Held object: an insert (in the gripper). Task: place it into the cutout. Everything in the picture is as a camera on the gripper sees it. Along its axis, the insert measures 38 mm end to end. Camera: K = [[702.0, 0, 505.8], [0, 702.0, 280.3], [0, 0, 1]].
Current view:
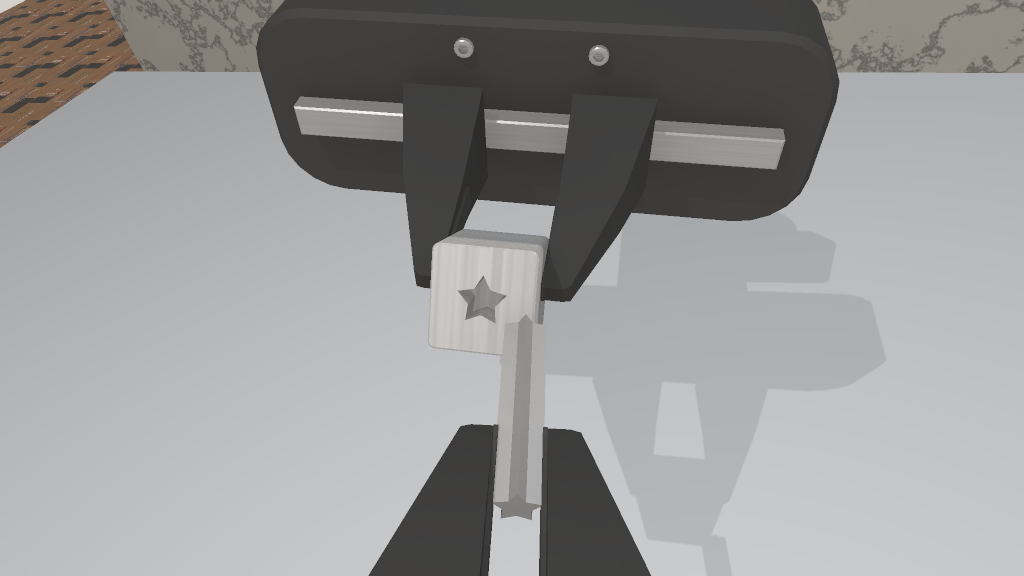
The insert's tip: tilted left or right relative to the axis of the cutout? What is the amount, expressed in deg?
Left, 4°
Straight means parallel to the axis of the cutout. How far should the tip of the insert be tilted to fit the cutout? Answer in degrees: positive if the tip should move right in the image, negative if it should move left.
+4°
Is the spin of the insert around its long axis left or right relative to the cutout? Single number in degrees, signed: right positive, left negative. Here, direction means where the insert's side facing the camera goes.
0
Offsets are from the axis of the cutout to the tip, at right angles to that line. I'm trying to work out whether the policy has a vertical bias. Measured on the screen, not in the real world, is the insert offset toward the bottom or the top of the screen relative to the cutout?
Bottom
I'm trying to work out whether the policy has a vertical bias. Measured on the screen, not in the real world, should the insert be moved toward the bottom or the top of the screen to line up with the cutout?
Top
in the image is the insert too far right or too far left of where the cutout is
too far right
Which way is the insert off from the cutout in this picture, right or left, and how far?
Right, 9.1 mm
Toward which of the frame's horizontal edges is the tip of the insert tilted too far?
Toward the top edge
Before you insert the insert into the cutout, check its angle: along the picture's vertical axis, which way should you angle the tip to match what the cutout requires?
Down
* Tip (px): (525, 329)
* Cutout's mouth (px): (481, 301)
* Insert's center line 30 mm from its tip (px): (518, 464)
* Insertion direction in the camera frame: [0.15, -0.18, 0.97]
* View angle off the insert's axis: 46°
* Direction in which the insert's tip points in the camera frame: [0.05, -0.68, 0.74]
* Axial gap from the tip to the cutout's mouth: 3.2 mm
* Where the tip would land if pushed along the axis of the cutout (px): (527, 325)
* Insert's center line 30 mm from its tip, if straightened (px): (501, 378)
